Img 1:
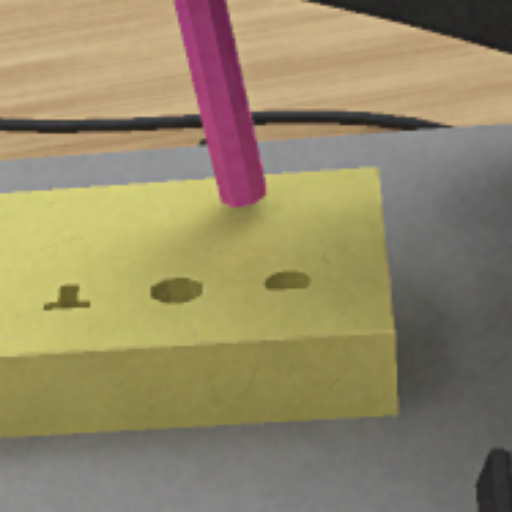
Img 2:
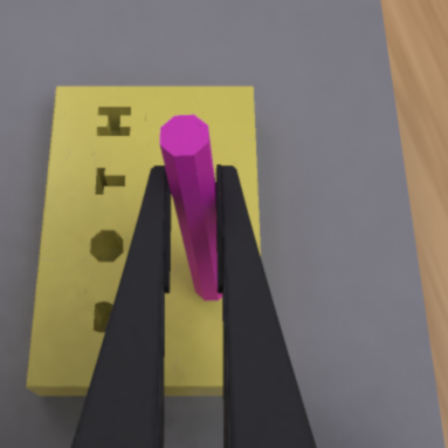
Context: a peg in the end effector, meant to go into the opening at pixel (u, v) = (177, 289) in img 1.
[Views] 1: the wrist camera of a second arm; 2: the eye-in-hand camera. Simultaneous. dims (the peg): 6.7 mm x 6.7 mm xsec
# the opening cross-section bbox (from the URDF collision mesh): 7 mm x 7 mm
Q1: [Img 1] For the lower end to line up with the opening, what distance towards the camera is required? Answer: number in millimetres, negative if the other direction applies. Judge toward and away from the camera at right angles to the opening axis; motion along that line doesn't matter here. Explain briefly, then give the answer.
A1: Img 1: lower end at (243, 193), opening at (177, 289)
Img 2: lower end at (211, 285), opening at (106, 245)
Let g be the gap along the axis, d the offset away from img 1's camera, and s the offset to the right in img 1
s ≈ 10.5 mm
In img 1 it looks 12.7 mm out along the axis: 0.87 g + 0.5 d - 0.01 s = 12.7
In img 2 it looks 17.1 mm across the axis (right is positive): 0.95 d - 0.31 s = 17.1
Solving: g = 2.4 mm, d = 21.4 mm
Answer: 21.4
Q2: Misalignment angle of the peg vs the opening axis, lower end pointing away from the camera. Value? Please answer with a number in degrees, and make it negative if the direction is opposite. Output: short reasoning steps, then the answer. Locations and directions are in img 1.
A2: Lower end at (243, 193)
20 mm back along its center line: (216, 74)
If it were straight, that would be at (233, 65)
The difference has a component of 5.0 px closer to the camera
At about 3.03 px/mm, that's 5.0 / 3.03 = 1.7 mm
Its top leans asin(1.7 / 20) = 5° that way, so its lower end points farther from the camera
Answer: 5
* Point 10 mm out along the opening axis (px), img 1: (170, 225)
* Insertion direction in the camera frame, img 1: [0.12, 0.83, 0.55]
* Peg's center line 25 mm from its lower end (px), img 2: (201, 230)
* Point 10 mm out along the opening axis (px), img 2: (101, 229)
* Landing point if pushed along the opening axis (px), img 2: (211, 288)
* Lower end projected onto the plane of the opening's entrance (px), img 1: (245, 208)
